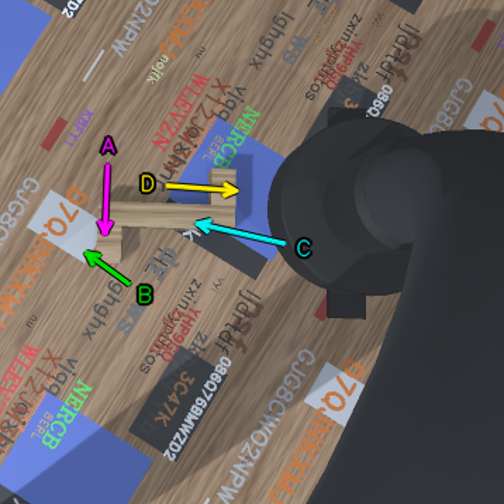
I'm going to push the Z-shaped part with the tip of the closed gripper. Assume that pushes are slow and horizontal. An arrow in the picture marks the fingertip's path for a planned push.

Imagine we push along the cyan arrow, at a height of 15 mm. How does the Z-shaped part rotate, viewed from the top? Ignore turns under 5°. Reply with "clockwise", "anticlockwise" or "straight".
straight
